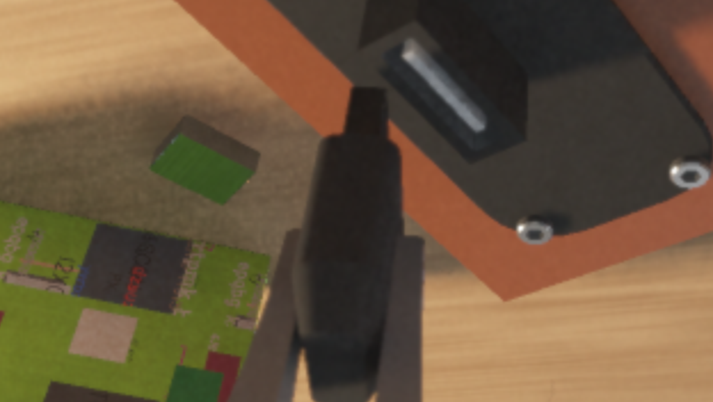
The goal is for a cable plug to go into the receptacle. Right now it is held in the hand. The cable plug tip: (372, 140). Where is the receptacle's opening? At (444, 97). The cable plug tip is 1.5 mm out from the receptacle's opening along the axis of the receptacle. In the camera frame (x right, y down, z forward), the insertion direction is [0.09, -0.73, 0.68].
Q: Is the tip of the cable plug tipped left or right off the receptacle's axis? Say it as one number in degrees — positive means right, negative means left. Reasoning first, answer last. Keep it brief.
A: Tip at (372, 140)
30 mm back along its center line: (340, 342)
If it were straight, that would be at (340, 342)
The difference has a component of 0.0 px left
At about 9.29 px/mm, that's 0.0 / 9.29 = 0.0 mm
Its rear end leans asin(0.0 / 30) = 0° that way
Answer: 0

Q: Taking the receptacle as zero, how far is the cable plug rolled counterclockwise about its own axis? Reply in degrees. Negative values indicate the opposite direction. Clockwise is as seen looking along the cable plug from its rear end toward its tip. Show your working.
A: Across its tip, its midline runs from (355, 139) to (390, 141)
Matched to the receptacle, that would run from (358, 146) to (386, 133)
So it's rolled about 36° clockwise
Answer: -36

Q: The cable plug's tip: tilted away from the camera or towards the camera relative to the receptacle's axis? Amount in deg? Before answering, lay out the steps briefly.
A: If it were straight, the cable plug would be seen about 47° from end-on
It's seen about 47° from end-on
Its rear end leans 47 - 47 = 0°
Answer: 0°

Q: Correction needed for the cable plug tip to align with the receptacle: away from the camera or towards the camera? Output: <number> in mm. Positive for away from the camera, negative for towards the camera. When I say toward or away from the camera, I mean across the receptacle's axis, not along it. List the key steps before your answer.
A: Tip at (372, 140), receptacle at (444, 97)
Gap along the axis ≈ 1.5 mm
Pushed straight in, it lands at (373, 131)
Its miss has a component of 43.1 px away from the camera
Scale that way ≈ 5.6 px/mm
Offset = 43.1 / 5.6 = 7.7 mm
Answer: -7.7

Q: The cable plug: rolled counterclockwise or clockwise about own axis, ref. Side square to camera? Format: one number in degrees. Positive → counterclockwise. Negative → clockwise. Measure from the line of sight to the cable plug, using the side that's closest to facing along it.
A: 9

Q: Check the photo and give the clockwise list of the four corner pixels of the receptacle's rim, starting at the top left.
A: (379, 54), (412, 37), (506, 137), (473, 151)

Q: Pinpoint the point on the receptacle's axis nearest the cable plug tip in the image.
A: (443, 106)
